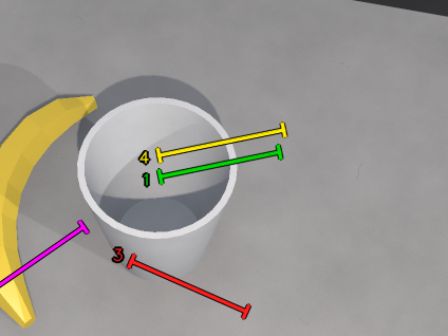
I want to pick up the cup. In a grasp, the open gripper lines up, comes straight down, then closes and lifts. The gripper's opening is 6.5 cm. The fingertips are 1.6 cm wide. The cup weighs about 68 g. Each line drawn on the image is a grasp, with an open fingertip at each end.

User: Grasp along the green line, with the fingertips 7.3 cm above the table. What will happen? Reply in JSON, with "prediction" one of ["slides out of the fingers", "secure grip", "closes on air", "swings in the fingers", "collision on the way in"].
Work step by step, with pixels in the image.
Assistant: Open fingertips: (160, 176) and (279, 152)
Way in: clear.
The fingers overlap it by 1.7 cm from their tips.
Width at the pads: 0.7 cm
Once gripped, the pads press on it about 5° from head-on.
Weight: about 68 g
Center of mass: (158, 206), 3.7 cm horizontally from the middle of where it's gripped
The pads can hold that.
Answer: {"prediction": "secure grip"}
